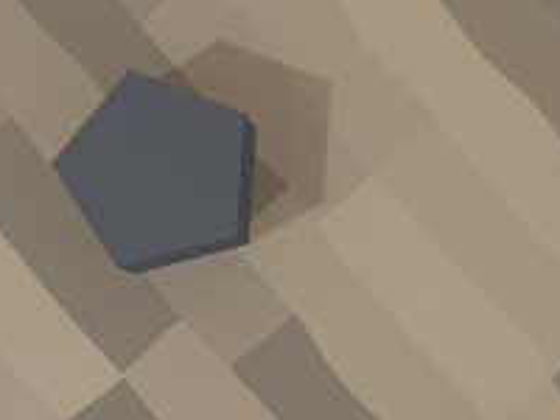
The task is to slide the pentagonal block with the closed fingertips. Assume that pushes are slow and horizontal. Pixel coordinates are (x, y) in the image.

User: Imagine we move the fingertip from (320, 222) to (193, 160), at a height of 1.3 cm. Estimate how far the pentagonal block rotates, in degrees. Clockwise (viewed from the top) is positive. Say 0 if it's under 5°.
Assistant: -20
